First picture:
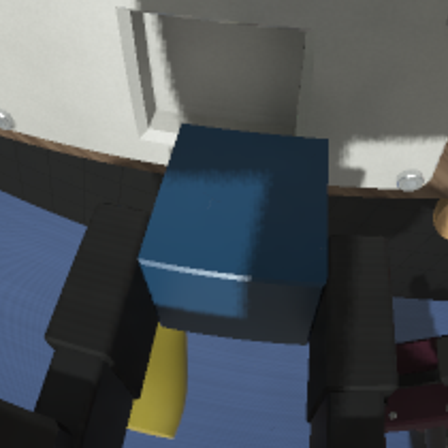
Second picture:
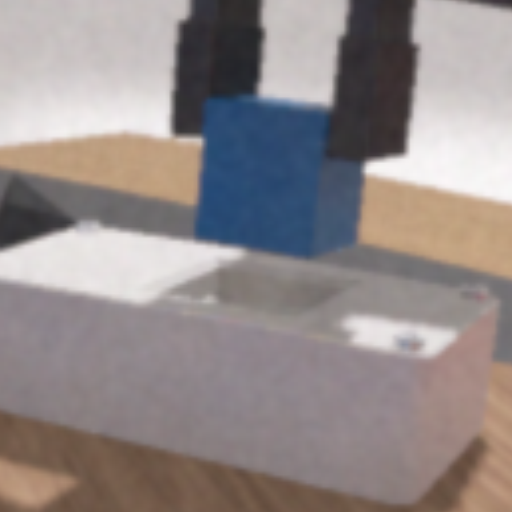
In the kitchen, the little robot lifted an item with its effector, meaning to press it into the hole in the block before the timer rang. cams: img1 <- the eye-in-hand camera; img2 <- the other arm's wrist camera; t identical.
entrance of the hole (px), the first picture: (215, 94)
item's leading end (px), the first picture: (252, 175)
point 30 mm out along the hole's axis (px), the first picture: (180, 222)
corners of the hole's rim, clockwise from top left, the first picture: (126, 16), (305, 37), (293, 155), (146, 135)
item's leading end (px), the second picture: (277, 242)
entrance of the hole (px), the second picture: (252, 284)
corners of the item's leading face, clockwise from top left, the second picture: (197, 239), (249, 226), (354, 244), (309, 259)
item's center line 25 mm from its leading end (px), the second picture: (289, 122)
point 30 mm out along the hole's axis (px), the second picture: (260, 148)
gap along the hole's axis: 12.4 mm
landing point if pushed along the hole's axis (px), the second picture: (273, 299)
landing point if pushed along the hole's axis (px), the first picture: (260, 128)
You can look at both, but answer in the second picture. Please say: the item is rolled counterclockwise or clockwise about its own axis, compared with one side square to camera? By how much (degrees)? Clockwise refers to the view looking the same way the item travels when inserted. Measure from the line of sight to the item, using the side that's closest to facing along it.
clockwise, 23°
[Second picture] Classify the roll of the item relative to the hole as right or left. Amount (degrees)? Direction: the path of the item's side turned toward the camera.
0°
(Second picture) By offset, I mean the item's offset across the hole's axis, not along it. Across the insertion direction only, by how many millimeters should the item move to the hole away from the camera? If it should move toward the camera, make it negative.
+11.7 mm
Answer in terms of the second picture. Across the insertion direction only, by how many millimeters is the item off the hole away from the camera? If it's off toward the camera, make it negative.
-11.7 mm
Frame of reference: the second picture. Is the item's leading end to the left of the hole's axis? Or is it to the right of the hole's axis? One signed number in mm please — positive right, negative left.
4.8
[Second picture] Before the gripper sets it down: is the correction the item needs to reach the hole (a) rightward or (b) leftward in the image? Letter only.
b
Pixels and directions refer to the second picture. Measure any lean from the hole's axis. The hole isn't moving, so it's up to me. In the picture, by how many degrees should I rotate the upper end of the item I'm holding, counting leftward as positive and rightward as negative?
2°
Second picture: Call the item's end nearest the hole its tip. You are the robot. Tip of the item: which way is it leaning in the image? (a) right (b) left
b
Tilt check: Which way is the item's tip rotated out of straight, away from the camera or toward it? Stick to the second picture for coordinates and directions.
The tip is rotated 3° toward the camera.
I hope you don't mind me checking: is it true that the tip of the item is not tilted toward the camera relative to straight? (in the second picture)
No
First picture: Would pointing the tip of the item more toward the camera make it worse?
No
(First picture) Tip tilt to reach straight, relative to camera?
3° toward the camera.
